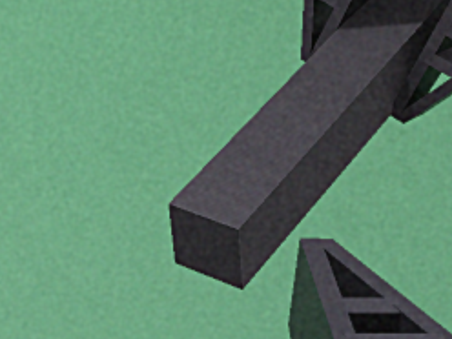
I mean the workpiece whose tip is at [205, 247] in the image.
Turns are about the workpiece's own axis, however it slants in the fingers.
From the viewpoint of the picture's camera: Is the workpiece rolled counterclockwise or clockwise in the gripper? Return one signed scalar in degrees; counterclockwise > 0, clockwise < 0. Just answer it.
18
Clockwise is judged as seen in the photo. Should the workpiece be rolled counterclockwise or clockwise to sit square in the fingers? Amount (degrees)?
18 deg clockwise
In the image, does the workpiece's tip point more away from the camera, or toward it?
Toward
